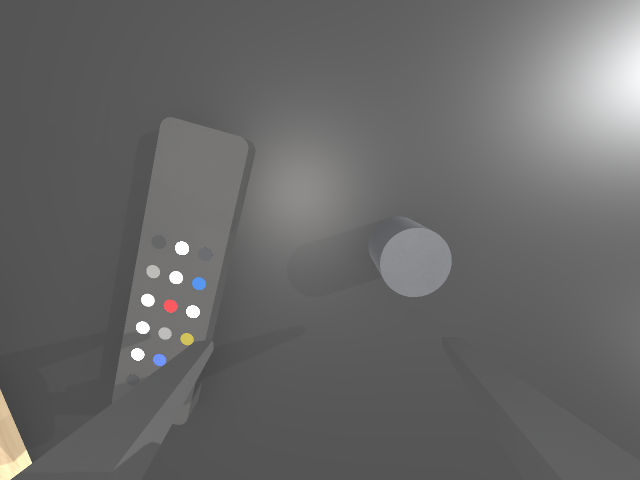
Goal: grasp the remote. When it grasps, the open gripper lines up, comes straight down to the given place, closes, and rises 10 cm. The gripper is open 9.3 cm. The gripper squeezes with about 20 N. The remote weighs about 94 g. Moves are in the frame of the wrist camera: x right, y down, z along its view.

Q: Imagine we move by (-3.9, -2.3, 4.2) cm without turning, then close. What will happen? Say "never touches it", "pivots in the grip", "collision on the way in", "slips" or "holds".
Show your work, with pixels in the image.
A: Open fingertips: (164, 276) and (338, 273)
Their height above the table: 1.1 cm
Way in: a finger hits the remote at (159, 282).
Answer: collision on the way in

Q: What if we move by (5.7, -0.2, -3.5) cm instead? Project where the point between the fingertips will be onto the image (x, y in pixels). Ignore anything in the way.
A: (514, 371)

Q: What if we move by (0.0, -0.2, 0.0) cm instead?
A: (327, 338)

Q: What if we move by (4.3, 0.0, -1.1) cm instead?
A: (443, 351)
